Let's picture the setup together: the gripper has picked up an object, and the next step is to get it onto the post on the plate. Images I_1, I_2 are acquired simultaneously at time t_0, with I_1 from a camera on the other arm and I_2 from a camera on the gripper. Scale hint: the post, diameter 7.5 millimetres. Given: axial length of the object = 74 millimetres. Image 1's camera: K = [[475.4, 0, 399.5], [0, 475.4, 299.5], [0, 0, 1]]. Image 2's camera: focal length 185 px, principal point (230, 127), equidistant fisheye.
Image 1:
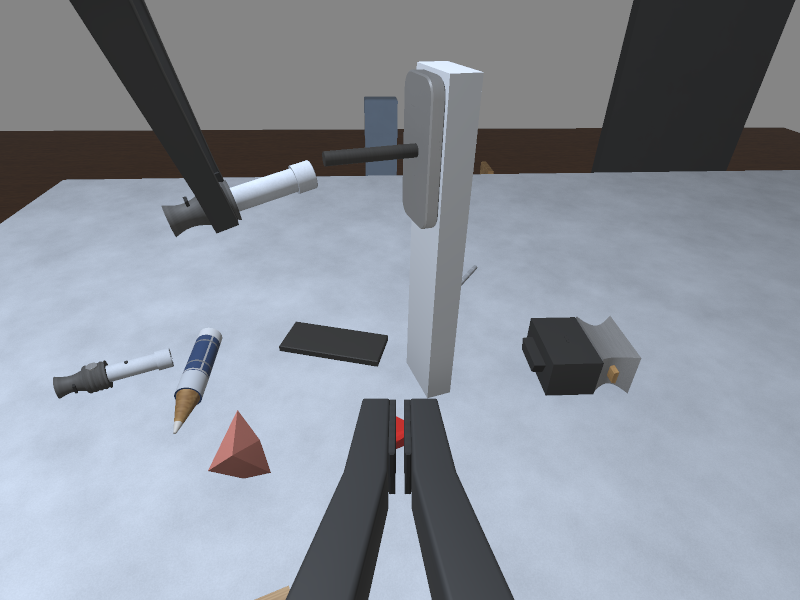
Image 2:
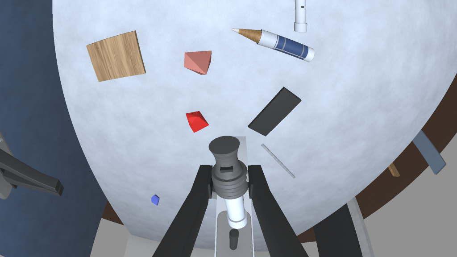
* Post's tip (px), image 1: (323, 158)
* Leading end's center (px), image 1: (312, 174)
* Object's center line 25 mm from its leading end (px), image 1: (266, 189)
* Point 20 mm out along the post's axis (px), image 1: (284, 162)
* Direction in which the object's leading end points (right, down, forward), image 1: [0.87, -0.39, 0.29]
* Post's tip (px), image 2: (234, 232)
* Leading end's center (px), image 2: (237, 220)
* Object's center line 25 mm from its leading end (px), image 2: (234, 202)
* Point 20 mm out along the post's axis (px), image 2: (234, 224)
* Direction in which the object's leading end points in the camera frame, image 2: [0.12, 0.86, 0.50]
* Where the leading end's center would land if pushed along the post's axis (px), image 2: (237, 223)
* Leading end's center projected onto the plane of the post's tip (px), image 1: (323, 172)
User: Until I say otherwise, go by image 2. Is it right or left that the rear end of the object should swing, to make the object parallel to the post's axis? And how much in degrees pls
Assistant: 8° right
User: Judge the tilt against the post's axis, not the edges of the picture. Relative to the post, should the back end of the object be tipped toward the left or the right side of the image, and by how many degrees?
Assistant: Toward the right side, 8 degrees
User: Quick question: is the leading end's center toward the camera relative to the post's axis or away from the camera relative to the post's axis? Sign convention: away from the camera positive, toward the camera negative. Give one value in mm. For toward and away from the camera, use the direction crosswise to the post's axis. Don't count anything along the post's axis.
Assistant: 8
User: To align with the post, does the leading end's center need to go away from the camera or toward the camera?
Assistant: Toward
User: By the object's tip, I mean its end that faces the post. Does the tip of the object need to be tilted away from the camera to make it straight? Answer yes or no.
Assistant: yes
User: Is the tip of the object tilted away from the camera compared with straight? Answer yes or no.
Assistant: no
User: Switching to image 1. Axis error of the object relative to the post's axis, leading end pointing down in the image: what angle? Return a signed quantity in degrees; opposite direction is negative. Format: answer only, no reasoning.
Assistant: -12
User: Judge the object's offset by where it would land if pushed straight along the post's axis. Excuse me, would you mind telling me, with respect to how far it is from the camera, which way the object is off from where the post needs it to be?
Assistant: Too far from the camera
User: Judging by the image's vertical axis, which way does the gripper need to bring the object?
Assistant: Up
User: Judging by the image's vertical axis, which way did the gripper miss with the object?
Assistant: Down
